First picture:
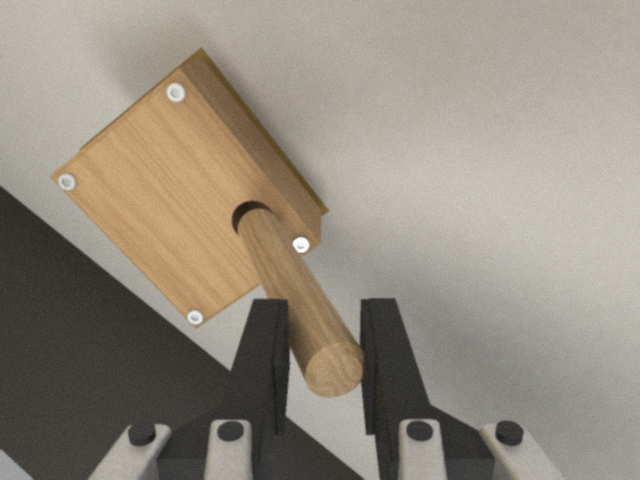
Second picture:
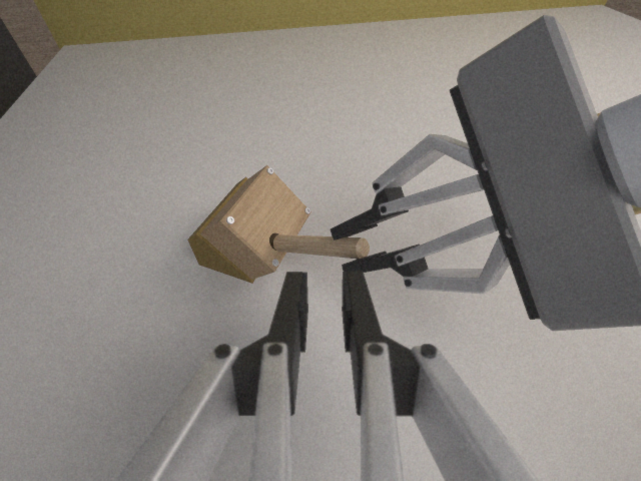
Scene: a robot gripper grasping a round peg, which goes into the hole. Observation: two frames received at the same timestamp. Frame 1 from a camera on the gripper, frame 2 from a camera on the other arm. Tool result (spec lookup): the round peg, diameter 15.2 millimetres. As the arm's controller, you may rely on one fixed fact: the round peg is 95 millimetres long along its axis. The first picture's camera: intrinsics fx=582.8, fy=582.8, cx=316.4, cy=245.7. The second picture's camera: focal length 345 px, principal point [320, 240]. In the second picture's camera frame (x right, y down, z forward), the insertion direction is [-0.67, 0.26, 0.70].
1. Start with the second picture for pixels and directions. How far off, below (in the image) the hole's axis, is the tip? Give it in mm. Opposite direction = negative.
1.6
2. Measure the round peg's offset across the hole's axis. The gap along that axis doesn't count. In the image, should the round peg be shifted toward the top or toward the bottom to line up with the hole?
Toward the top
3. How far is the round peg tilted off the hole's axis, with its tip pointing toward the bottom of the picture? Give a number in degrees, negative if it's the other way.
-17
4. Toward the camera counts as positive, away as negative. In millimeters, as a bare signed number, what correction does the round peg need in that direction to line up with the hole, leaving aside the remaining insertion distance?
-1.1
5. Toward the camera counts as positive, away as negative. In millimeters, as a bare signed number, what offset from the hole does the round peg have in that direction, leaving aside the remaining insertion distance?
1.1
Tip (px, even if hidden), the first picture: [257, 226]
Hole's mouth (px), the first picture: [253, 221]
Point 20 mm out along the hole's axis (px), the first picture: [247, 242]
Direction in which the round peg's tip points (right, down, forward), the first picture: [-0.29, -0.39, 0.88]
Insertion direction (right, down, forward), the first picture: [0.01, -0.40, 0.92]
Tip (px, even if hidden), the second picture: [278, 243]
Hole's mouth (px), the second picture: [276, 241]
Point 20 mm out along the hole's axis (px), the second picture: [290, 235]
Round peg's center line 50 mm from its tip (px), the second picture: [318, 245]
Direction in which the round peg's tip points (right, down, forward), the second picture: [-0.72, -0.04, 0.70]
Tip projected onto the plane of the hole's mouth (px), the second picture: [276, 243]
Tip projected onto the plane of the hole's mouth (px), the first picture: [258, 223]
